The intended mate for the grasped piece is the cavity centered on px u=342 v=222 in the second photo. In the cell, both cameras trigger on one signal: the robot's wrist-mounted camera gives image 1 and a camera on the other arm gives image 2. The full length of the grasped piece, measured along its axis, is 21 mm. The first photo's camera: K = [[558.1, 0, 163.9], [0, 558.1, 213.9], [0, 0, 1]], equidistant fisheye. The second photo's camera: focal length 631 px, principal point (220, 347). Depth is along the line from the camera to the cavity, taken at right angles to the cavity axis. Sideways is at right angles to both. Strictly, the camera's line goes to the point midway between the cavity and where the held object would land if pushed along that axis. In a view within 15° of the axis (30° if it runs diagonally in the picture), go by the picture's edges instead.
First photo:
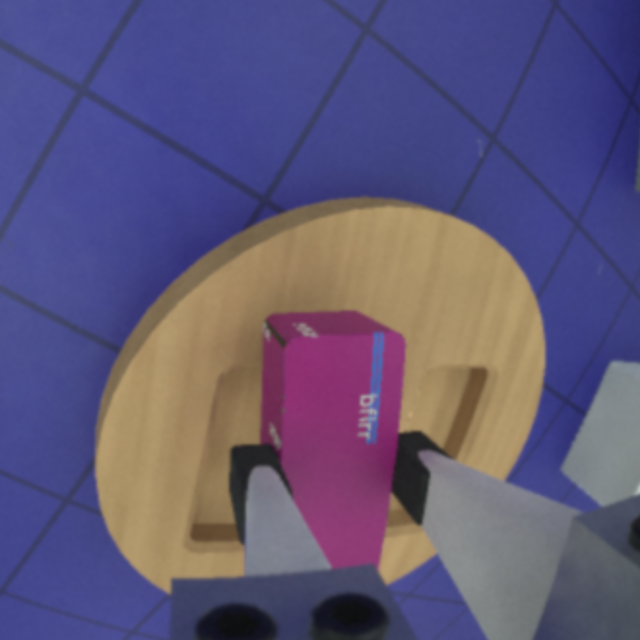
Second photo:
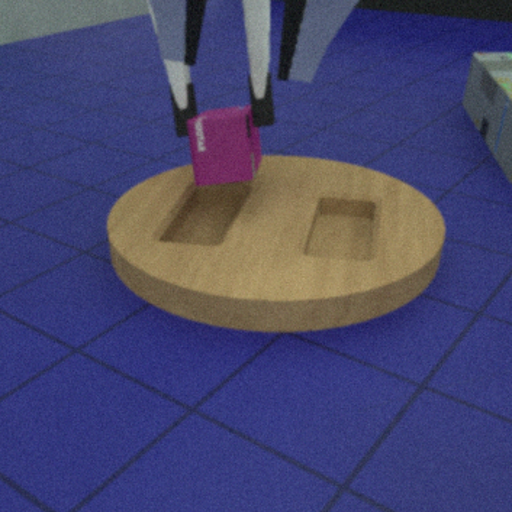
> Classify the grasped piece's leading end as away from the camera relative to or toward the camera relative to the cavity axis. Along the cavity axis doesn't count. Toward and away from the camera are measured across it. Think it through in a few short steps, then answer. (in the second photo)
The second photo: leading end at (231, 171), cavity at (342, 222)
The first photo: leading end at (309, 430), cavity at (433, 458)
Let g be the gap along the axis, d the offset away from the second photo's camera, and s the offset to the right in the second photo
s ≈ -41.1 mm
In the second photo it looks 15.9 mm out along the axis: 0.91 g + 0.42 d + 0.04 s = 15.9
In the first photo it looks -21.3 mm out along the axis: 0.77 g - 0.46 d + 0.43 s = -21.3
Solving: g = 8.8 mm, d = 22.7 mm
Final answer: Away

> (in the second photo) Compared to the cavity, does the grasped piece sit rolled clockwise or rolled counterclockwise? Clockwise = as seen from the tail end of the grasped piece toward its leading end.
Counterclockwise

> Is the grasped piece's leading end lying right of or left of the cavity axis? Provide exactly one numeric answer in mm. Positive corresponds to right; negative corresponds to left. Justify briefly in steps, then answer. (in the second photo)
Leading end at (231, 171), cavity at (342, 222)
Gap along the axis ≈ 9.0 mm
Pushed straight in, it lands at (231, 194)
Its miss has a component of 111.9 px left
Scale that way ≈ 2.73 px/mm
Offset = 111.9 / 2.73 = 41.0 mm
Final answer: -41.0

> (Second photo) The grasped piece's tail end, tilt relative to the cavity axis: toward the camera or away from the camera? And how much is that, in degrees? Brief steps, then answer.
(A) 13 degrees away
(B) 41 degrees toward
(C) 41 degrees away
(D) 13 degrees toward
If it were straight, the grasped piece would be seen about 69° from end-on
It's seen about 82° from end-on
Its tail end leans 82 - 69 = 13° away from the camera, so its leading end points toward the camera
Final answer: A

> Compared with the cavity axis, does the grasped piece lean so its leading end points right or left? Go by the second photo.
Right

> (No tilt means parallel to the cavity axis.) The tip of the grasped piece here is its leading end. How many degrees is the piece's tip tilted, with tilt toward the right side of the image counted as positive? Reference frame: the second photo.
8°

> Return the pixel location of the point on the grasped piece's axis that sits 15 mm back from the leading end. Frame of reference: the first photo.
(329, 460)

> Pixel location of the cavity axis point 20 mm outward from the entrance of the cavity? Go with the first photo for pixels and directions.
(474, 503)

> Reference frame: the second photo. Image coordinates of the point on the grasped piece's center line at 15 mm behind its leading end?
(226, 130)

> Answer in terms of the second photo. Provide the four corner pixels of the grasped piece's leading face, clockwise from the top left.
(213, 164), (262, 158), (253, 180), (194, 186)

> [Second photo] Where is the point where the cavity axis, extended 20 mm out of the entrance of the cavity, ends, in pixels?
(348, 167)

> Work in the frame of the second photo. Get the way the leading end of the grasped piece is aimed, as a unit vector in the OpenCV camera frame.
[0.13, 0.91, 0.40]

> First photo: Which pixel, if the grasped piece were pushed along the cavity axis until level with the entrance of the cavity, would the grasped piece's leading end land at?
(295, 408)
